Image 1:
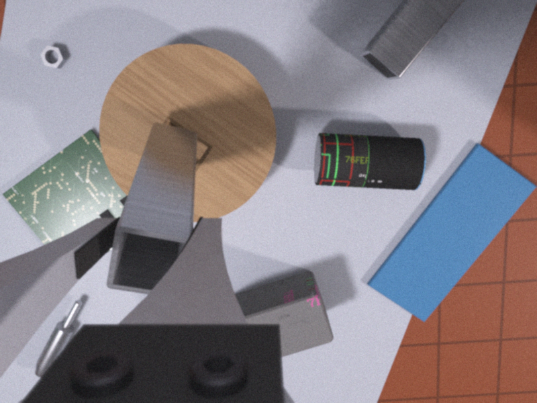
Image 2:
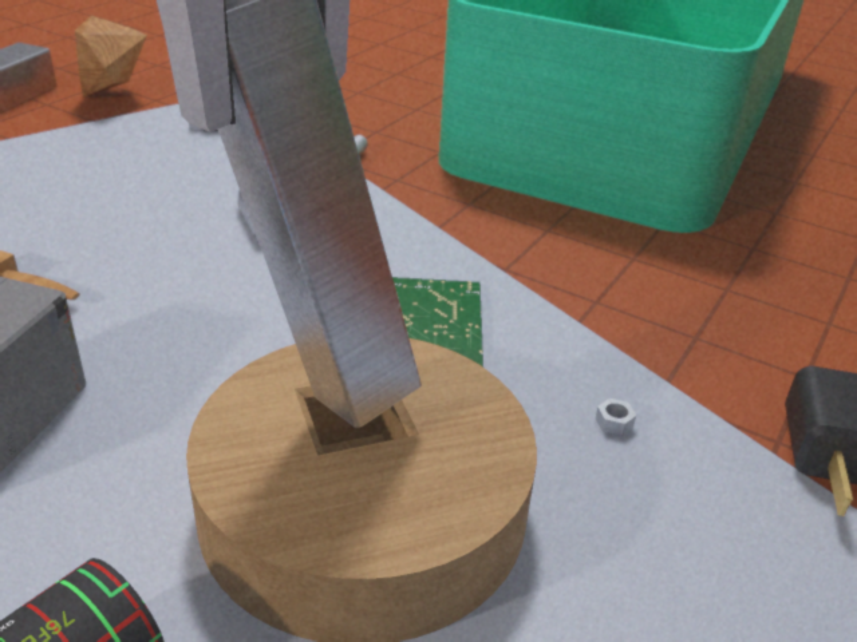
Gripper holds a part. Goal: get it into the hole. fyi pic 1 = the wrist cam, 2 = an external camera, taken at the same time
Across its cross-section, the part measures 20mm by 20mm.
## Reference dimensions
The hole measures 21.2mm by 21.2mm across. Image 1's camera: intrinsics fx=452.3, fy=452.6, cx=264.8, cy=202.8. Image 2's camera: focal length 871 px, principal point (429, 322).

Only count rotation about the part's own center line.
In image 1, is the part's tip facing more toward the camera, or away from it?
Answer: away

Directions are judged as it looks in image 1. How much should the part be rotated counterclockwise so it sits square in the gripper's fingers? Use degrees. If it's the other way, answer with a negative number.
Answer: +16

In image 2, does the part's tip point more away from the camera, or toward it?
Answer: away

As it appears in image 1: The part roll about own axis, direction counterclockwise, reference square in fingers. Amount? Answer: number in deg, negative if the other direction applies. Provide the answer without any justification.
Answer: -16
